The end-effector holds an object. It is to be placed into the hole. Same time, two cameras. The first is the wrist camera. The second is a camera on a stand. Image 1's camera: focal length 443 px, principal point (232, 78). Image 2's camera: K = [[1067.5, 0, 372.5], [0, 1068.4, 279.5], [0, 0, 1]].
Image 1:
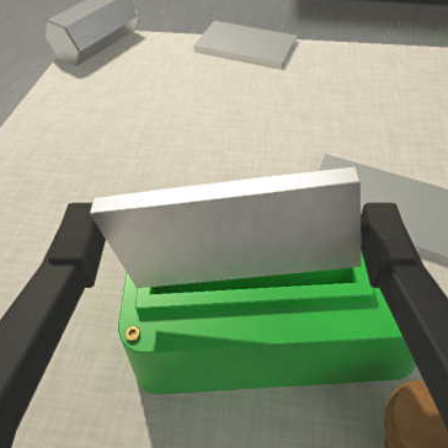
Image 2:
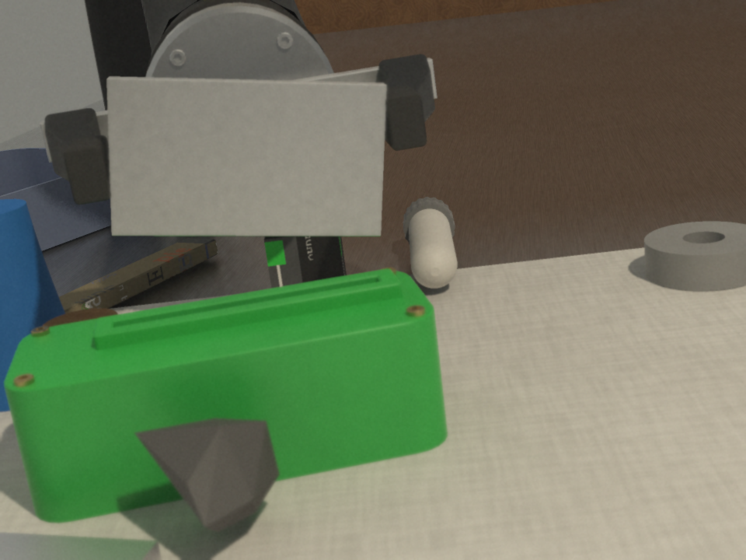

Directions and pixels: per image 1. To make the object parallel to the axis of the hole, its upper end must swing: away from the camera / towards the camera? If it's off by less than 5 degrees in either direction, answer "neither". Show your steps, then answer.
If it were straight, the object would be seen about 30° from end-on
It's seen about 30° from end-on
Its upper end leans 30 - 30 = 0°
=> neither
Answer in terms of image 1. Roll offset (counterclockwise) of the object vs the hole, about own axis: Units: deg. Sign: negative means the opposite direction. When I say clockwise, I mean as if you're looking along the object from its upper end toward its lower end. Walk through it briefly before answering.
Across its lower end, its midline runs from (138, 281) to (359, 259)
Matched to the hole, that would run from (137, 285) to (358, 254)
So it's rolled about 3° clockwise
=> -3
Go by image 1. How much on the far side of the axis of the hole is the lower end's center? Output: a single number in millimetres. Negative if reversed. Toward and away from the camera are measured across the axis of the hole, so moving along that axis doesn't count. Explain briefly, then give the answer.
Image 1: lower end at (245, 270), hole at (253, 280)
Image 2: lower end at (248, 234), hole at (248, 300)
Let g be the gap along the axis, d the offset away from image 1's camera, and s the offset to the right in image 1
s ≈ -2.6 mm
In image 1 it looks 2.6 mm out along the axis: 0.48 g + 0.88 d + 0.01 s = 2.6
In image 2 it looks 17.3 mm out along the axis: 0.95 g - 0.31 d + 0.02 s = 17.3
Solving: g = 16.3 mm, d = -5.9 mm
=> -5.9
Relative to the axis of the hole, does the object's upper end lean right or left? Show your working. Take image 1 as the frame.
Lower end at (245, 270)
30 mm back along its center line: (227, 213)
If it were straight, that would be at (245, 211)
The difference has a component of 17.3 px left
At about 3.68 px/mm, that's 17.3 / 3.68 = 4.7 mm
Its upper end leans asin(4.7 / 30) = 9° that way, so its lower end points right
=> left
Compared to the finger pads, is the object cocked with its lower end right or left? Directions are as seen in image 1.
right
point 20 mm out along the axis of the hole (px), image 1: (253, 247)
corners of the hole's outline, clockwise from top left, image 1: (151, 278), (353, 266), (357, 281), (150, 293)
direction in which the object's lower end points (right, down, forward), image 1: [0.18, 0.78, 0.60]
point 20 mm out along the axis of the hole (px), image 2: (236, 227)
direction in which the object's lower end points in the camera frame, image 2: [-0.04, 0.96, 0.28]
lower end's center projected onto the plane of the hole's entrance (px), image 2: (257, 292)
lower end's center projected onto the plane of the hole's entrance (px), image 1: (246, 296)
